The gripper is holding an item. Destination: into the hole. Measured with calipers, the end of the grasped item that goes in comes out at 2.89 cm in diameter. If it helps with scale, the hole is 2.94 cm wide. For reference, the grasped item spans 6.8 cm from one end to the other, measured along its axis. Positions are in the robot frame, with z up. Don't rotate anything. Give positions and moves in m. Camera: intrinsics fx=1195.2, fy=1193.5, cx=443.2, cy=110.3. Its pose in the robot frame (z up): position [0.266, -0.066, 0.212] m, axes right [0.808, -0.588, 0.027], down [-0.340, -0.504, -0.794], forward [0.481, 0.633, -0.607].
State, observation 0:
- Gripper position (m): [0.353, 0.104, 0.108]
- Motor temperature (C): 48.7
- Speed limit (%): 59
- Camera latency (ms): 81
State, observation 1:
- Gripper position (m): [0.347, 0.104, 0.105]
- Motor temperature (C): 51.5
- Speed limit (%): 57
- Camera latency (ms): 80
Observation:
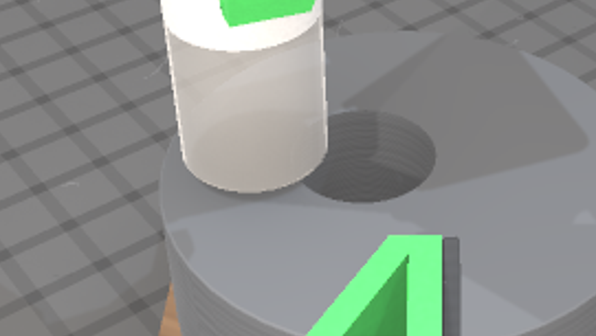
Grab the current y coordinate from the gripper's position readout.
0.104 m
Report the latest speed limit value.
57%
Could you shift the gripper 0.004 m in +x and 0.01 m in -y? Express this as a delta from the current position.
[0.004, -0.010, 0.000]
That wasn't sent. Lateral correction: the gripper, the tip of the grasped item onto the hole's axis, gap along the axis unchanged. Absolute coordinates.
[0.365, 0.092, 0.105]
